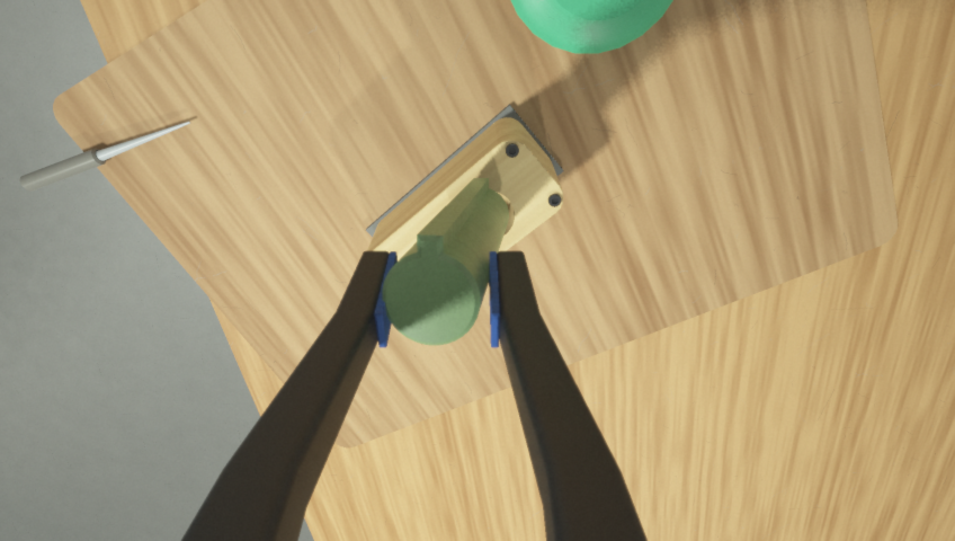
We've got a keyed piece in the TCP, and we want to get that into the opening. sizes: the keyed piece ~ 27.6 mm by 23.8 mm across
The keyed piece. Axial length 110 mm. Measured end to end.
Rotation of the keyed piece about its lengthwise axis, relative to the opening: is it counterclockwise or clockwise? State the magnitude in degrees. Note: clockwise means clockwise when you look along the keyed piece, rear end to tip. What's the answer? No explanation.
Clockwise, 41°

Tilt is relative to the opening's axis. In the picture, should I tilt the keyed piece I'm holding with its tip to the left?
Yes

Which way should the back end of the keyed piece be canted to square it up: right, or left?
It should be canted right.

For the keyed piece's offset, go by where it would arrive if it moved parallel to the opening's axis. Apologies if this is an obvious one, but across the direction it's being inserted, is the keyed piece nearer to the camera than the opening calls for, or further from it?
nearer

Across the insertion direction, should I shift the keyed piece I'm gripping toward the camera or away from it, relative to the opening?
I should shift it away from the camera.

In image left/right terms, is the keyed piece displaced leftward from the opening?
Yes

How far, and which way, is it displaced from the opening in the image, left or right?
2.6 mm left

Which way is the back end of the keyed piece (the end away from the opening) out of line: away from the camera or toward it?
Toward it

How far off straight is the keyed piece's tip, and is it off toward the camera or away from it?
12°, away from the camera
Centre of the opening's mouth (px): (487, 216)
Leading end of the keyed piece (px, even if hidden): (481, 214)
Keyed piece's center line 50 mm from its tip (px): (465, 241)
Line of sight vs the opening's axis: 23°
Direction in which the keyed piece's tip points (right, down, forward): [0.12, -0.28, 0.95]
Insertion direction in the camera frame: [0.00, -0.48, 0.88]
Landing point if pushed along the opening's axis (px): (481, 209)
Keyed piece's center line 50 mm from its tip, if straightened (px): (481, 270)
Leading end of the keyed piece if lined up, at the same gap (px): (487, 221)
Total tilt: 14°
